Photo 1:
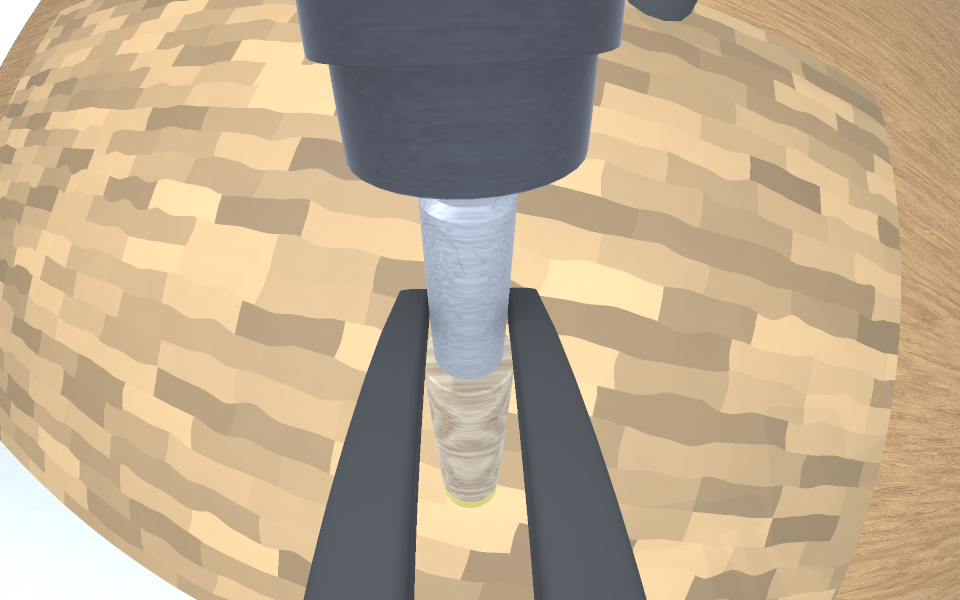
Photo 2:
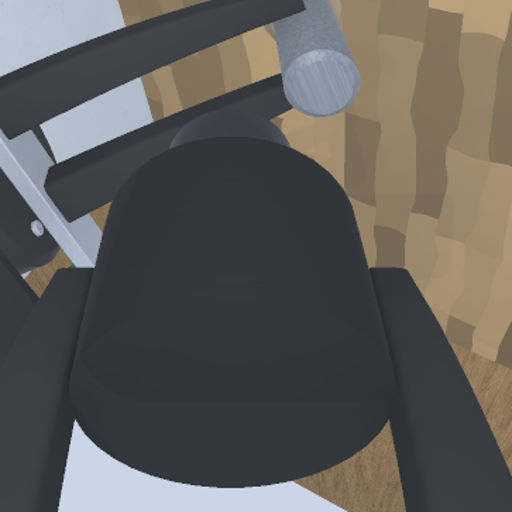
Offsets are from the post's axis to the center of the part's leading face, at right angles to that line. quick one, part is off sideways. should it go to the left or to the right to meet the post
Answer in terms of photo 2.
to the right

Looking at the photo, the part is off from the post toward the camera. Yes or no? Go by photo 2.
No

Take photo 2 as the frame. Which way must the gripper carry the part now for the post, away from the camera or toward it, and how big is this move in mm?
Toward the camera, 5 mm.

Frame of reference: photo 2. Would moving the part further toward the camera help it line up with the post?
Yes

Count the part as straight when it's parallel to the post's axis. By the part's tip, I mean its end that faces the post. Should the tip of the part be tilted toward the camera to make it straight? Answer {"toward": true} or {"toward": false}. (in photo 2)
{"toward": true}
